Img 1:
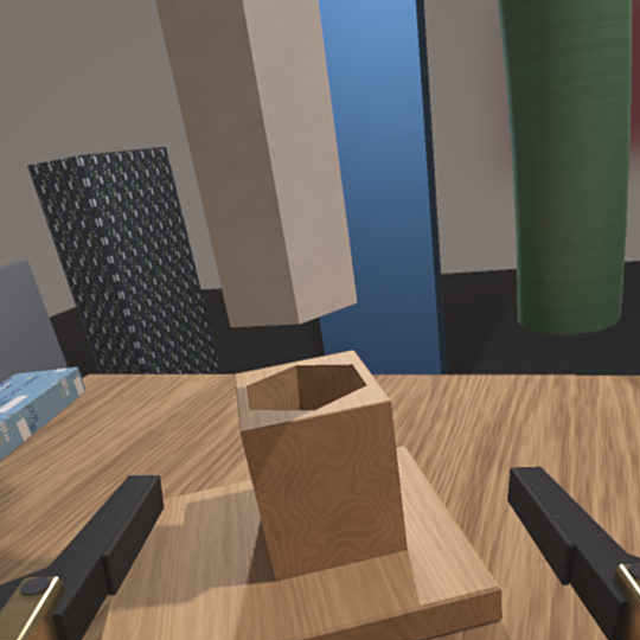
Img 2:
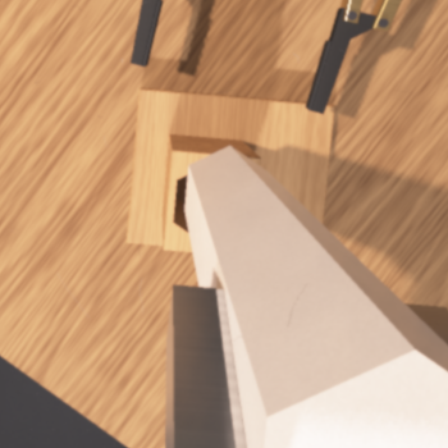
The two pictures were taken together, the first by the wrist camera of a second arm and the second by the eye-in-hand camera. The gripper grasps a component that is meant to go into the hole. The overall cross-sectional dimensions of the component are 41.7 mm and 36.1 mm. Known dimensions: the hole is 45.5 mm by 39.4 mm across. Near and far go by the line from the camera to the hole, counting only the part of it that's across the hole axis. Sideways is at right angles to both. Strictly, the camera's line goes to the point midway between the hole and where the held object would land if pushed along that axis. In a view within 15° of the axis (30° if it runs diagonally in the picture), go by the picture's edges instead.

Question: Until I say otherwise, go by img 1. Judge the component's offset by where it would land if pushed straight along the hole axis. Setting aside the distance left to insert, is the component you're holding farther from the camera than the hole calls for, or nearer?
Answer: Nearer
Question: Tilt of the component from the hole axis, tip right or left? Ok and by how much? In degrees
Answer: 0°
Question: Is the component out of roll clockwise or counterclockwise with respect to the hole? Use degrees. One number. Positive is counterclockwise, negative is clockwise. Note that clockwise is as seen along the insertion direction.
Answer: 0
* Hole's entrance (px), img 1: (304, 385)
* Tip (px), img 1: (290, 306)
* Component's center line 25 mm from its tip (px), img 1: (274, 218)
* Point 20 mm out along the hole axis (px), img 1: (294, 329)
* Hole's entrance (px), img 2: (212, 204)
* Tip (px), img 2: (226, 190)
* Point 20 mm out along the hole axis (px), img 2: (217, 216)
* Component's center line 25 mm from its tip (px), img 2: (235, 207)
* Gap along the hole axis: 32 mm
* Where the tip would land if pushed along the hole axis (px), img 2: (217, 174)
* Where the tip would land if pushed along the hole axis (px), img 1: (307, 403)
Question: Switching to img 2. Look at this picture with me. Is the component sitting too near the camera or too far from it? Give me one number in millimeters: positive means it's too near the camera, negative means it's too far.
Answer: +13 mm
